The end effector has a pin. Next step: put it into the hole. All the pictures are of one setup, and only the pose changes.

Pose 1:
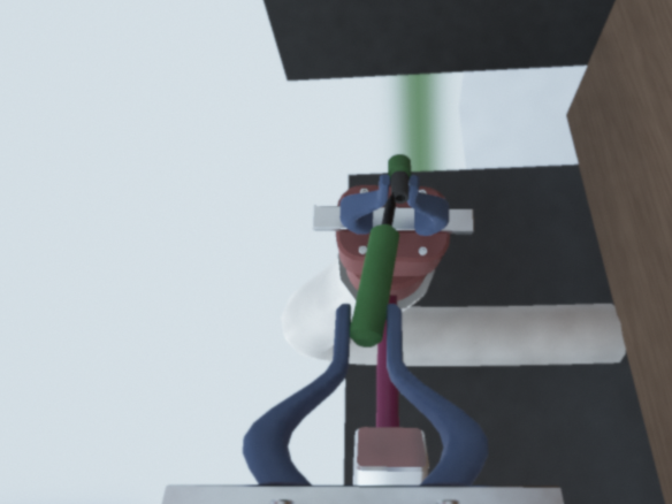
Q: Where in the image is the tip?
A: (392, 192)
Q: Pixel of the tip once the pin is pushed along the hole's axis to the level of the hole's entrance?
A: (392, 146)
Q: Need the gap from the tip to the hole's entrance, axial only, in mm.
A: 24.6

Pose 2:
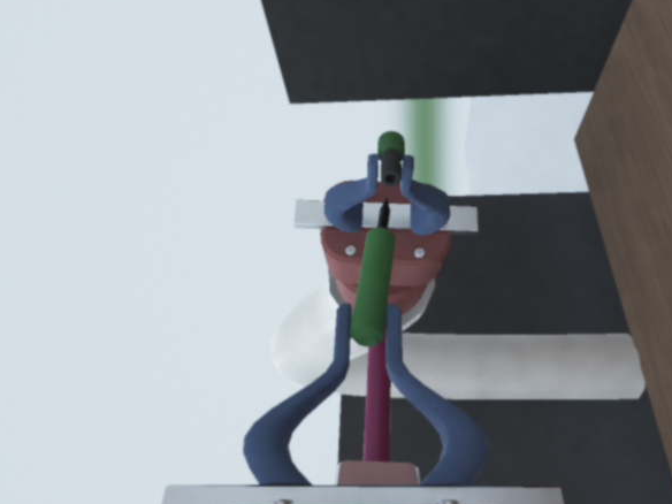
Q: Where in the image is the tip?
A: (386, 199)
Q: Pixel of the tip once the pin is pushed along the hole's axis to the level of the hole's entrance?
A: (387, 182)
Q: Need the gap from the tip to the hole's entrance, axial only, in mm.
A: 9.0

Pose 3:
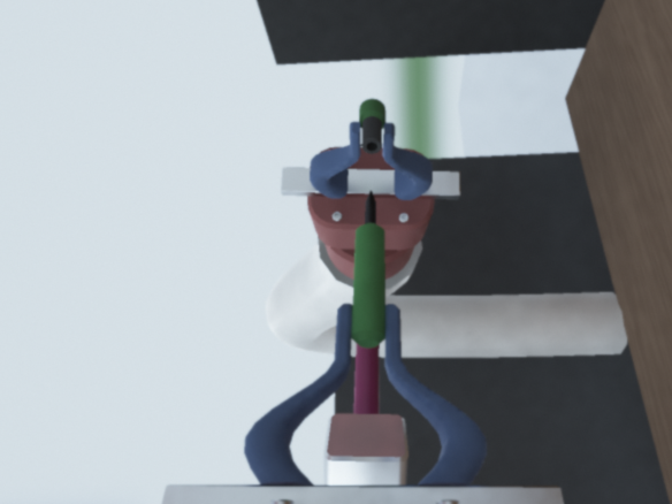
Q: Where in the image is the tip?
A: (371, 190)
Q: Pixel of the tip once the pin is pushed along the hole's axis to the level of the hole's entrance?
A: (371, 146)
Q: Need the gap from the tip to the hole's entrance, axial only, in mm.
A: 23.2

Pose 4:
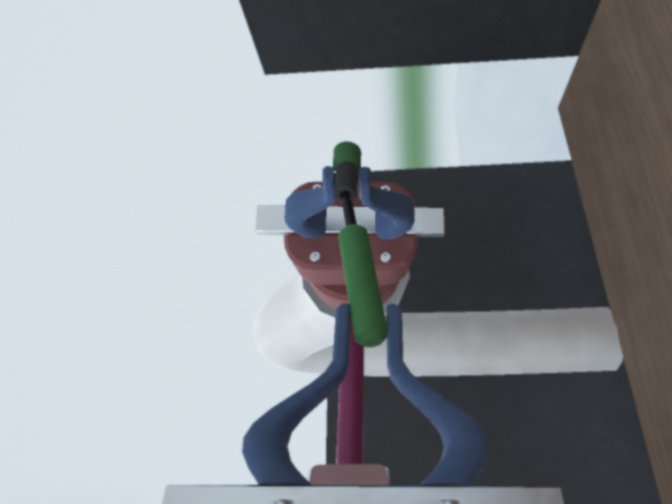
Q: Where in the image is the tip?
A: (345, 192)
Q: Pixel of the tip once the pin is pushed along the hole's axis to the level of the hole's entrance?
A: (345, 192)
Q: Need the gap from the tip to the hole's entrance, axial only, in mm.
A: 0.2

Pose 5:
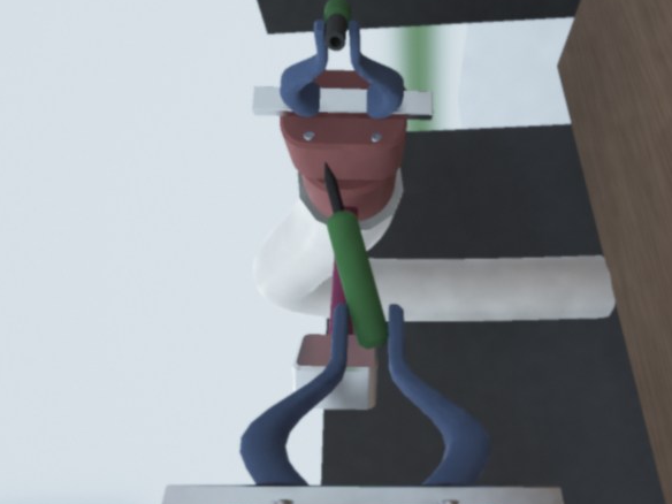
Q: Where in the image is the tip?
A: (325, 162)
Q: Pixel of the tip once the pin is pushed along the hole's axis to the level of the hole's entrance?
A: (336, 48)
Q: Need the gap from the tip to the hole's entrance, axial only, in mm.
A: 62.4

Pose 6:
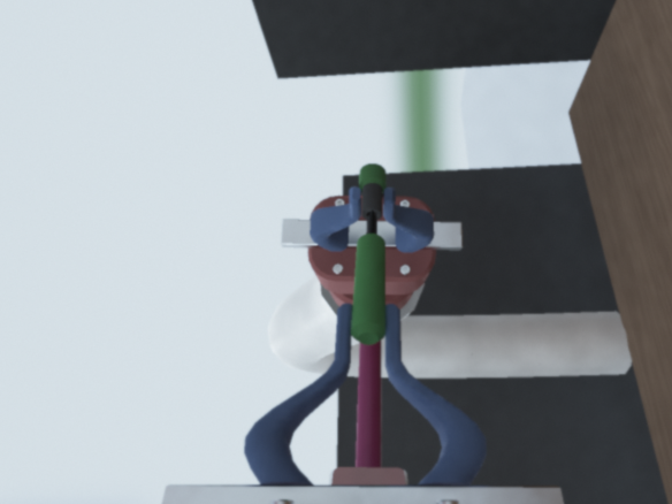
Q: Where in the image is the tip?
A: (372, 210)
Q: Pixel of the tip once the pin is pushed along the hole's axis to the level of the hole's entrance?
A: (372, 209)
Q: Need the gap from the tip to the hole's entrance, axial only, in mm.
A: 0.2

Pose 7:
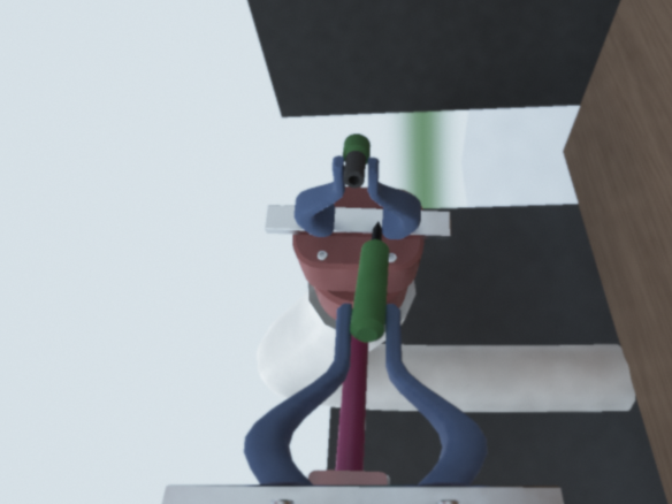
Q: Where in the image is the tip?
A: (378, 221)
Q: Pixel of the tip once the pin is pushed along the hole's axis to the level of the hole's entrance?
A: (378, 207)
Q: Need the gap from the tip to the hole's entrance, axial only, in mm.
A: 8.2

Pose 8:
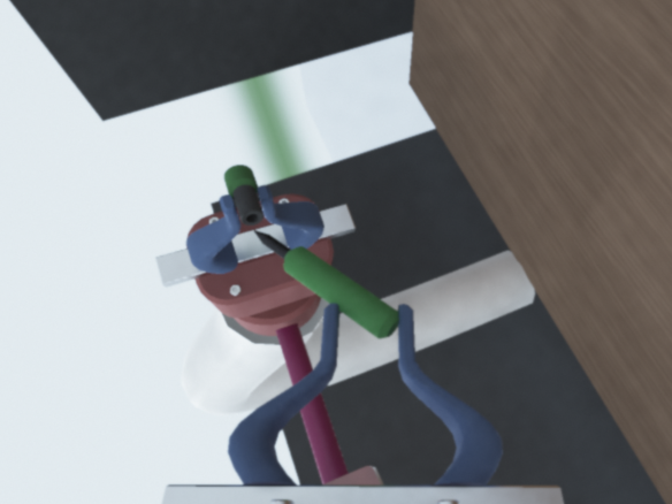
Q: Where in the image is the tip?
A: (254, 230)
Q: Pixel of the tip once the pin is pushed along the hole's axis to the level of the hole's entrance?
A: (249, 215)
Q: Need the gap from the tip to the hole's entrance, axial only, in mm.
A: 7.3
